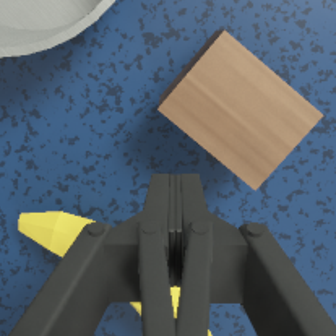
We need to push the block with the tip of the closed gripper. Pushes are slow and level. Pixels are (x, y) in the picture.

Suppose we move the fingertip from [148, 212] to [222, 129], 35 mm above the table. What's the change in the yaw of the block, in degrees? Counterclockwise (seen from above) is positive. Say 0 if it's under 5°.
0
